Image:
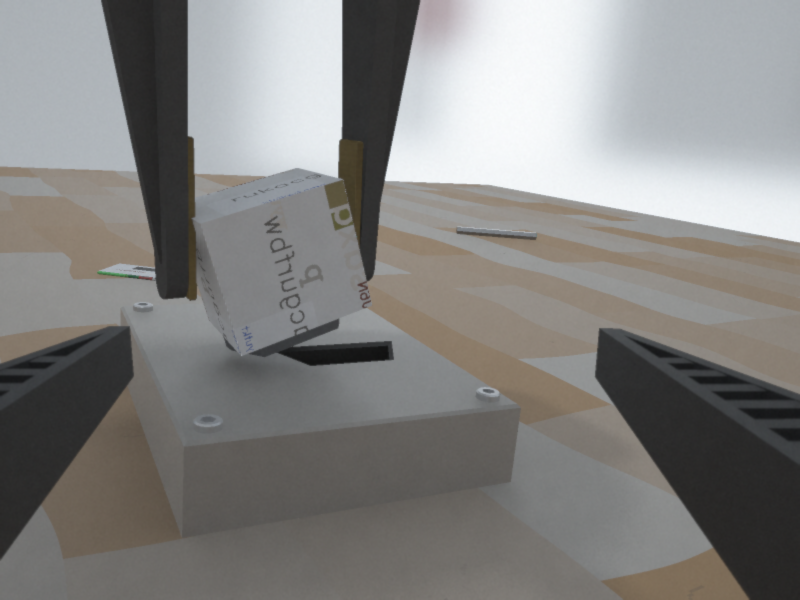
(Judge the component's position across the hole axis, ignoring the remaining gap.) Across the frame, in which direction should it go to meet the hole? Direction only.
right

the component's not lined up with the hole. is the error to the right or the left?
to the left

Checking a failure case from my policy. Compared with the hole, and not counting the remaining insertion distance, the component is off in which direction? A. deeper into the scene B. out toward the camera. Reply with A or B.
B

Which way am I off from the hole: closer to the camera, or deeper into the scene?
Closer to the camera.

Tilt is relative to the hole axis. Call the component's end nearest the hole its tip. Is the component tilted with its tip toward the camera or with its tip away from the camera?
It's tilted 7° with its tip away from the camera.

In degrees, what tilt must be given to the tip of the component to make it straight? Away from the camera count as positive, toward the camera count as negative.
-7°

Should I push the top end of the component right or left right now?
Right

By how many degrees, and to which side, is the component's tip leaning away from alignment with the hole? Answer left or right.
17 degrees, right

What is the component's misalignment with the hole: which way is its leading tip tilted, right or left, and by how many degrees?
Right, 17 degrees
